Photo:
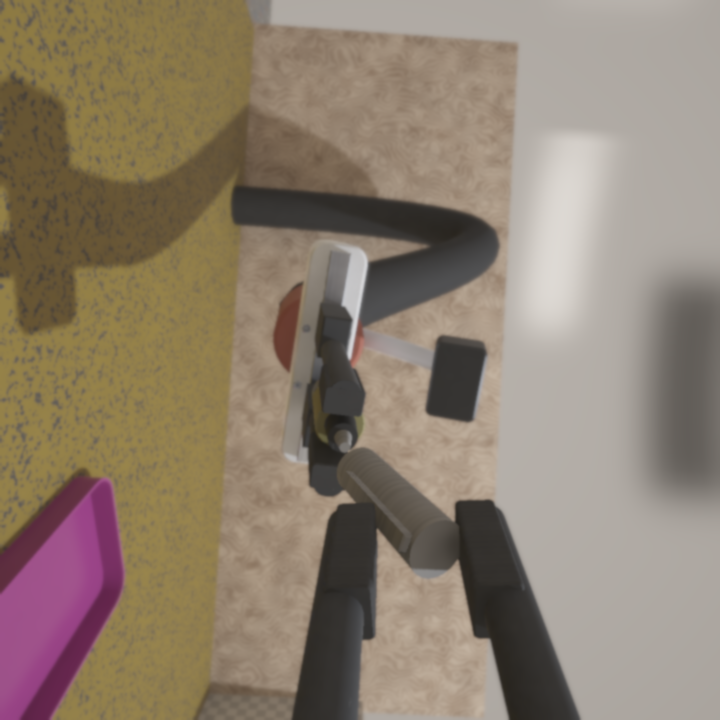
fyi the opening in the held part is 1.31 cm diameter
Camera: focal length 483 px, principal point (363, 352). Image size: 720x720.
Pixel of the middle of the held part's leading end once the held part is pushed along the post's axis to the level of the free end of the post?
(353, 449)
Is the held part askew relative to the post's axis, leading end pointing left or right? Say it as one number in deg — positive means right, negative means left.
-17.2
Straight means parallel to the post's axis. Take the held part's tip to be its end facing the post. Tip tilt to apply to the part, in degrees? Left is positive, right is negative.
-17.2°
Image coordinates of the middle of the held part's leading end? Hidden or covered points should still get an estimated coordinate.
(358, 469)
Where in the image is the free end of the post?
(345, 447)
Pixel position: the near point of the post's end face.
(343, 442)
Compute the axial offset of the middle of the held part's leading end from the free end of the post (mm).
14.7
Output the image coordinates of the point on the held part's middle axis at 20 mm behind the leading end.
(386, 497)
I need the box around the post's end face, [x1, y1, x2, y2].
[339, 442, 350, 452]
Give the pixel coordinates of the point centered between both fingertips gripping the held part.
(415, 524)
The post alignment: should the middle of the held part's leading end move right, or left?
left
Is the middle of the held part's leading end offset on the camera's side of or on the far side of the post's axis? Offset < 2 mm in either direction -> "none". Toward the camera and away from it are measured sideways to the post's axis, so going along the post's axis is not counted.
none
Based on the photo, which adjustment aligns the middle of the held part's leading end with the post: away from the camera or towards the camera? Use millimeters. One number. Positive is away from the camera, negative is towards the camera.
-1.4
